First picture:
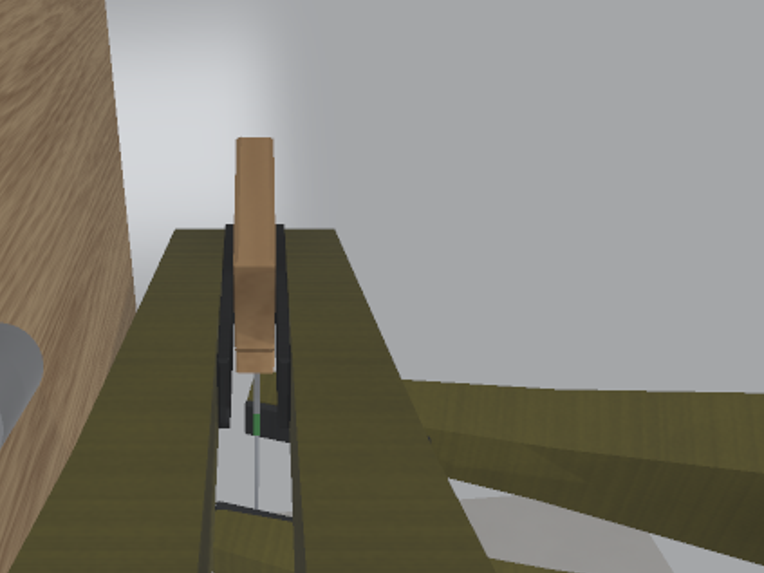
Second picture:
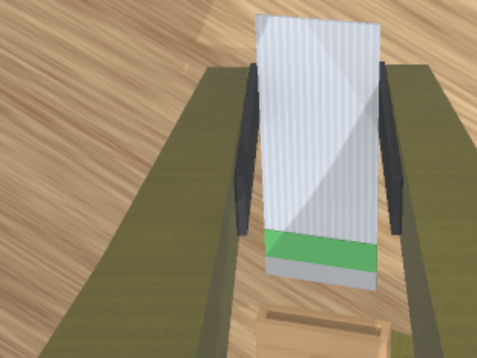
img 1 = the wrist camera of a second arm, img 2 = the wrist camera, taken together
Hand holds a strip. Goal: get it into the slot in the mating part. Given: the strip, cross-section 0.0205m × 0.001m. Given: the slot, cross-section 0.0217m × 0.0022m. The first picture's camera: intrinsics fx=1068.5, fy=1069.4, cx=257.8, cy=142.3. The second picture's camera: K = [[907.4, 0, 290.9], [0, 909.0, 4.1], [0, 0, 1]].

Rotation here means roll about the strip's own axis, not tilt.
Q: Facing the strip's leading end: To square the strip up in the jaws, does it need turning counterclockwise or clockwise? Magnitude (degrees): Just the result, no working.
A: clockwise, 13 degrees
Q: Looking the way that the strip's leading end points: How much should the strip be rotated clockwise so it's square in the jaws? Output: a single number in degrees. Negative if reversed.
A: -13
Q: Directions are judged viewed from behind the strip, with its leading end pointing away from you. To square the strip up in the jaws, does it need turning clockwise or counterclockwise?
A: counterclockwise
